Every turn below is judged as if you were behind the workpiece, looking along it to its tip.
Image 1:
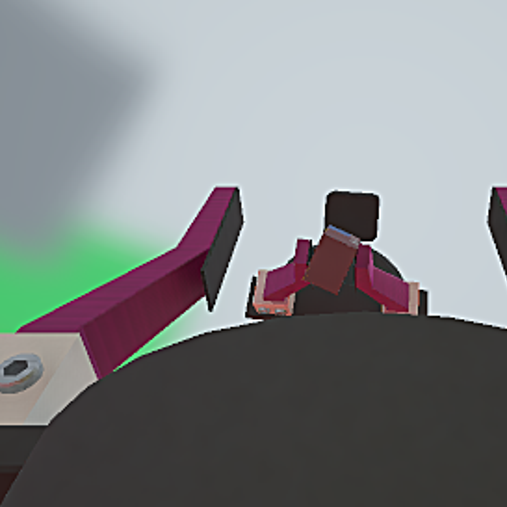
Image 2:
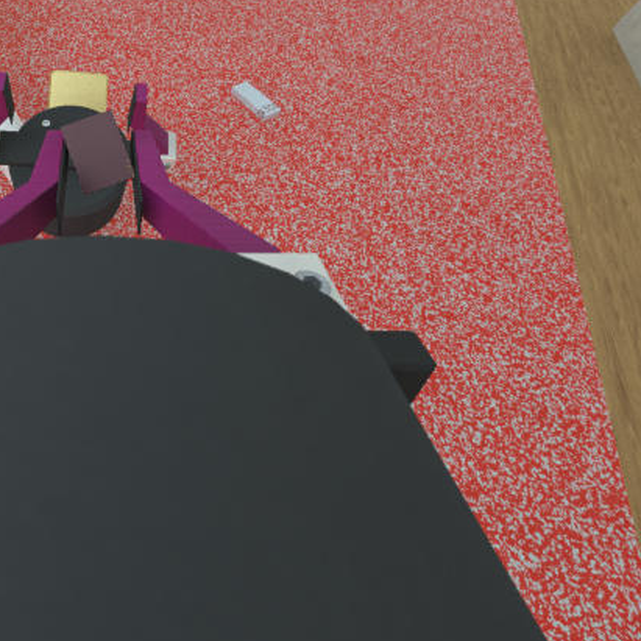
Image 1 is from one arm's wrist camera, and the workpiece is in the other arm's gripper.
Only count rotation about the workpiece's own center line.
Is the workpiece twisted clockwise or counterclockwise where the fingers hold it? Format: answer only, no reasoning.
Counterclockwise
